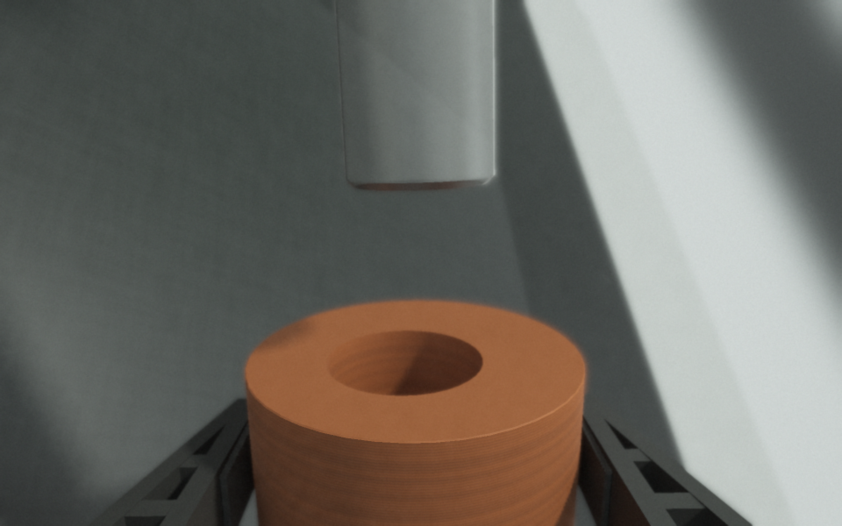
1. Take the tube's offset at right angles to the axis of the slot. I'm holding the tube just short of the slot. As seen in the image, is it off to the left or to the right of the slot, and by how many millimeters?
To the right, 2 mm

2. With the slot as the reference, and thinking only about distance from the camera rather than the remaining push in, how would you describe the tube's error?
Further from the camera than the target

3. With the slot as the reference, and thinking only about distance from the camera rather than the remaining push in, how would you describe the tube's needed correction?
Closer to the camera

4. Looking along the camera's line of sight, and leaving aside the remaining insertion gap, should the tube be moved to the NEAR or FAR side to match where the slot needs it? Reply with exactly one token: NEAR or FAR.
NEAR

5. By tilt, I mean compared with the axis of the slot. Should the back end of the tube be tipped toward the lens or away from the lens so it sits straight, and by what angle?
Toward the lens, 2°
